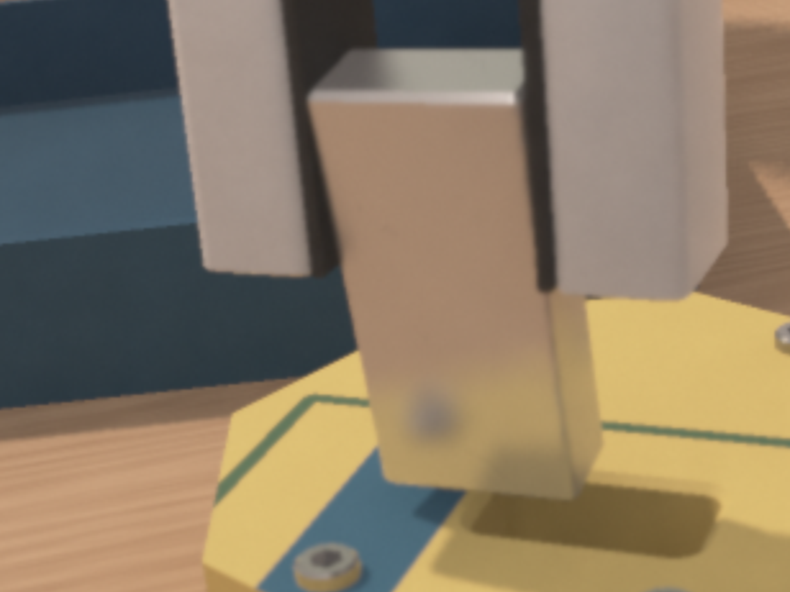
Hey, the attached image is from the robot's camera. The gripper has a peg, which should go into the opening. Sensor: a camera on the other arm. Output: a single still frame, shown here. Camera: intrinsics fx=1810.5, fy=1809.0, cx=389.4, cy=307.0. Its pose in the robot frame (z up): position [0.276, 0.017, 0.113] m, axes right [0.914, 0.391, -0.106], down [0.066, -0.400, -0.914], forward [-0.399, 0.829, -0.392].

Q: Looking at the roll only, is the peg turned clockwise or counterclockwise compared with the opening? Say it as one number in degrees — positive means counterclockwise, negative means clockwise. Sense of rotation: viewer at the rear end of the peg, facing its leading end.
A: 0

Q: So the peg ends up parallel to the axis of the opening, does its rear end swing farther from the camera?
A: yes

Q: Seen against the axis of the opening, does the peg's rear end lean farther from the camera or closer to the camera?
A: closer

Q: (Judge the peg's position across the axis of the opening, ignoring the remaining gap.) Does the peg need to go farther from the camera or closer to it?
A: Closer to the camera, by 3.2 mm.

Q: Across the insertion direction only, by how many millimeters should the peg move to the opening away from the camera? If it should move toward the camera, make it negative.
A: -3.2 mm

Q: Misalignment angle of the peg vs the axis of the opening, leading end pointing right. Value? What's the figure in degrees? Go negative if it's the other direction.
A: 3

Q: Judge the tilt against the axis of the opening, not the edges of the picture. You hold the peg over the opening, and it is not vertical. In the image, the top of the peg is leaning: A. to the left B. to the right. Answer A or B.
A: A

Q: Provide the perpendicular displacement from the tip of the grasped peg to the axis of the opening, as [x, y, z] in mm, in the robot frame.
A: [8.9, 0.0, 0.0]

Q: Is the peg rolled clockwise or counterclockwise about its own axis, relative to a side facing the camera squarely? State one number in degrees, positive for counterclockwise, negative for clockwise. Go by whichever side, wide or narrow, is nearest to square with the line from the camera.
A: -25

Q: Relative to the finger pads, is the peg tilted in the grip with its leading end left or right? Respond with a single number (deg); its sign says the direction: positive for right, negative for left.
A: 1

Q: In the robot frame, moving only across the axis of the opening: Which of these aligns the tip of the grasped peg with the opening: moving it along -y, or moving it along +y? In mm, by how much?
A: 0.0 mm

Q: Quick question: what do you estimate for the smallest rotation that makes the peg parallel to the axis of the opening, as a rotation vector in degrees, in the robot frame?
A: [-8, 0, 0]
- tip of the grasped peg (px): (494, 465)
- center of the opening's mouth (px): (595, 508)
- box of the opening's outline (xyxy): [462, 465, 726, 555]
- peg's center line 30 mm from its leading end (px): (443, 155)
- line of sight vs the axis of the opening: 60°
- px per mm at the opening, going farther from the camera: 5.9
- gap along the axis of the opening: 3.1 mm
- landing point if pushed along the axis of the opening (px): (497, 496)
